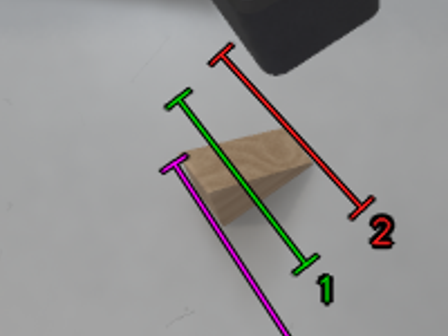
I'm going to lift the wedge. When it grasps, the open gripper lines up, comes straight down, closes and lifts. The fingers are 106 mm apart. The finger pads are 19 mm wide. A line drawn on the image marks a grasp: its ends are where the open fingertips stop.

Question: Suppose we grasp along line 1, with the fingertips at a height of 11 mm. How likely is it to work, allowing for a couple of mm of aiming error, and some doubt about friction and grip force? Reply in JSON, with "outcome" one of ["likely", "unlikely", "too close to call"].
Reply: {"outcome": "likely"}
